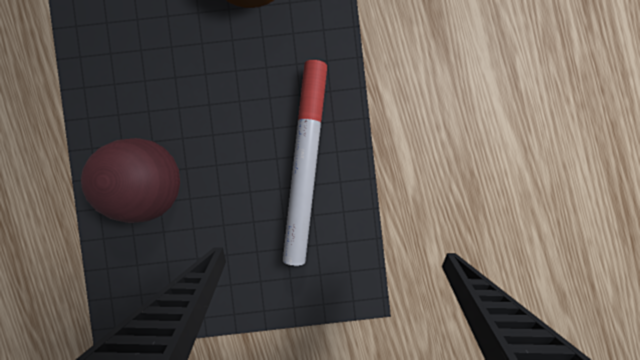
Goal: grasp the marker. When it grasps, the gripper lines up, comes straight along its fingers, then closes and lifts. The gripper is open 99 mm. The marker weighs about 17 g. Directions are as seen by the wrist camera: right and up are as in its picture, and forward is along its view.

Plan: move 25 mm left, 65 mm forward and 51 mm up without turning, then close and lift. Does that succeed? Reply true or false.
true
